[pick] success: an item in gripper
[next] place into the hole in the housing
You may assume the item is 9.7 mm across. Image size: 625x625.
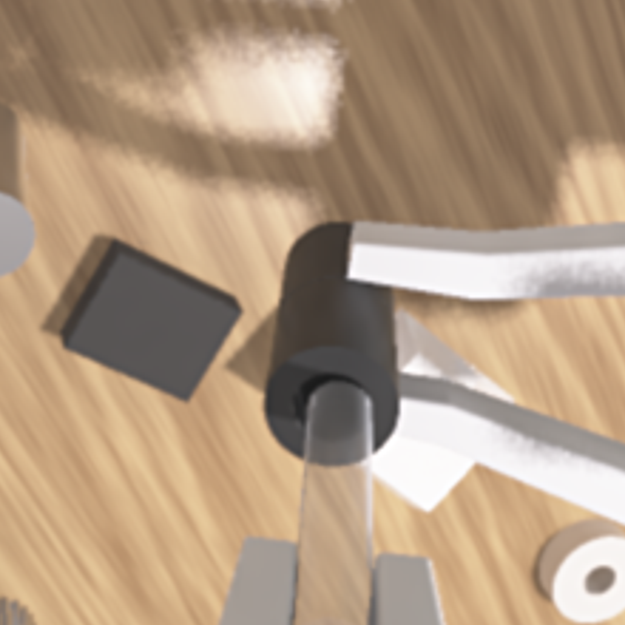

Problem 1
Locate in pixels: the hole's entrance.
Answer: [331, 407]
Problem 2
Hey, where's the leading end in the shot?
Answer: [340, 406]
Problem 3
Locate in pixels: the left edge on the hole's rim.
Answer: [294, 406]
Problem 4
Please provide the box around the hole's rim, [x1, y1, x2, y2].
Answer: [294, 375, 368, 440]
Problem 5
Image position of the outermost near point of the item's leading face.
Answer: [341, 381]
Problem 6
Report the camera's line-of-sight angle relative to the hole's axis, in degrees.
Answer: 29.7
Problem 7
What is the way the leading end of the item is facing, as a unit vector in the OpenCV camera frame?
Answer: [0.07, -0.36, 0.93]
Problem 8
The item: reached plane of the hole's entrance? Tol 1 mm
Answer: Yes
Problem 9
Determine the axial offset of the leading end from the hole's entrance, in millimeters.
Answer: 0.5
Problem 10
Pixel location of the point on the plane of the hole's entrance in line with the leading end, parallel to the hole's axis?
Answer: [340, 404]
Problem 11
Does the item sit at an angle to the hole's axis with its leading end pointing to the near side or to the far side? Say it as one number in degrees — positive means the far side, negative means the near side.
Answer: 0.0
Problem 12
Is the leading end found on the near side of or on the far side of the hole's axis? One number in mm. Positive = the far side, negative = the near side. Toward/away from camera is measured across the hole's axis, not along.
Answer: -0.7
